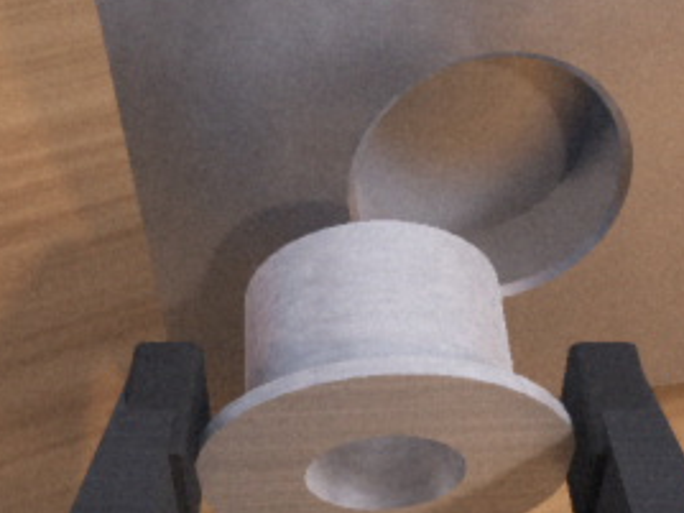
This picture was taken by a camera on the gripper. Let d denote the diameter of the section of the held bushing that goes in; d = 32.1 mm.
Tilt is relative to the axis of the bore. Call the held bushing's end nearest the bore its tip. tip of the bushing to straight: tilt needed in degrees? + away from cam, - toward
+15°
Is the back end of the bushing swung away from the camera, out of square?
Yes
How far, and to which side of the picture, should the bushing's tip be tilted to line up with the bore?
7° to the left
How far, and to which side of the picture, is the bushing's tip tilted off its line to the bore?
7° to the right
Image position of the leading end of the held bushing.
(372, 303)
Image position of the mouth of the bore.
(491, 186)
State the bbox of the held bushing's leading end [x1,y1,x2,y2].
[245, 221, 498, 370]
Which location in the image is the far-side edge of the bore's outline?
(514, 287)
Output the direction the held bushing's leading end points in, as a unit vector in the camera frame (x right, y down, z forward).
[-0.06, -0.82, 0.57]
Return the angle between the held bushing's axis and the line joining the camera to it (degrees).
54°
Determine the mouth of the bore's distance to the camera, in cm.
15.5 cm
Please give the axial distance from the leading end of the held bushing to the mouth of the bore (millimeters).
19.1 mm
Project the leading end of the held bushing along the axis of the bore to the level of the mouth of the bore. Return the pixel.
(356, 219)
